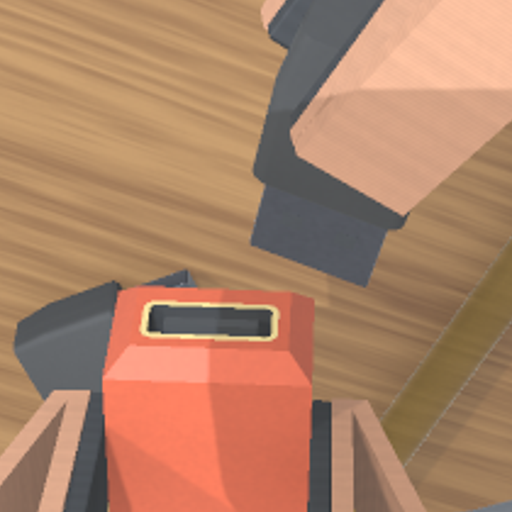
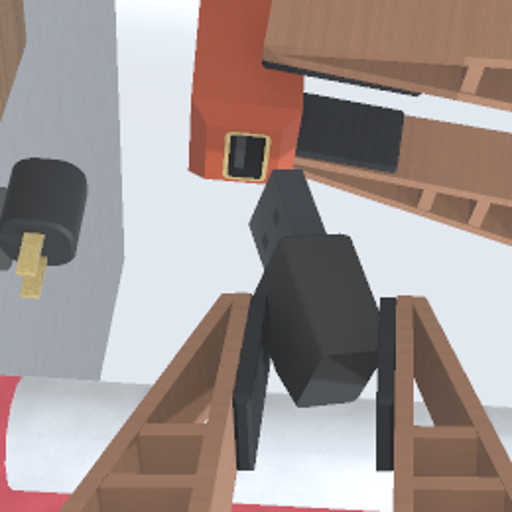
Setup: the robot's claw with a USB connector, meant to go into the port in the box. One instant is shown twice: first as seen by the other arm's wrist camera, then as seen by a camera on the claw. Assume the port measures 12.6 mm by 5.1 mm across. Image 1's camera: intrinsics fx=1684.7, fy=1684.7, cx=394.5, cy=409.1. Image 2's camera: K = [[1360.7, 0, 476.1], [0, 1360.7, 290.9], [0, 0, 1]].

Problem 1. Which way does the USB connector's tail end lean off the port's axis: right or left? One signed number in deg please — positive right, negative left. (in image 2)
18

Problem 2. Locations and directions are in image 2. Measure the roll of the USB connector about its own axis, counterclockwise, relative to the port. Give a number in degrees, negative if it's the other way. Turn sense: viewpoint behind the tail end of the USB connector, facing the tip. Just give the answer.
-14

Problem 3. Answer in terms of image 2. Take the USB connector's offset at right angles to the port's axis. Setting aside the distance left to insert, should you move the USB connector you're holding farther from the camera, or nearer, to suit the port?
Farther

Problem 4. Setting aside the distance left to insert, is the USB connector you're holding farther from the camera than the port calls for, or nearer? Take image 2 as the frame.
Nearer

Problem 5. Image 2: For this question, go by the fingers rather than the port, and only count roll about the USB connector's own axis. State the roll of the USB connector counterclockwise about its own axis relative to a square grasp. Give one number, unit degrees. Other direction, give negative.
-21

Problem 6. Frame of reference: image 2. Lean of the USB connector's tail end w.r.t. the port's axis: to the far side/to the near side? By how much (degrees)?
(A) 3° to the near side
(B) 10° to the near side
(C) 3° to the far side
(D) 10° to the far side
B

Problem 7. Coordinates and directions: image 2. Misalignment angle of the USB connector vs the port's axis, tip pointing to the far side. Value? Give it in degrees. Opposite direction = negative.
10
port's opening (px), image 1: x=210, y=321
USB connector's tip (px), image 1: x=313, y=251
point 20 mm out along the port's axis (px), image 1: x=209, y=148
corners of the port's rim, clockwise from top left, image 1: x=150, y=304, x=272, y=309, x=271, y=337, x=146, y=333
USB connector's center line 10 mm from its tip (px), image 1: x=335, y=184
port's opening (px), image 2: x=246, y=157
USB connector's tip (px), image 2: x=274, y=196
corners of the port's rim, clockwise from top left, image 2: x=230, y=133, x=266, y=137, x=260, y=179, x=226, y=176
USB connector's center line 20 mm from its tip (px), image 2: x=317, y=315
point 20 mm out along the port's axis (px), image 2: x=237, y=281
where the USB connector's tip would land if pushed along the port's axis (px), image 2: x=278, y=124
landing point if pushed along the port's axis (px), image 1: x=309, y=347
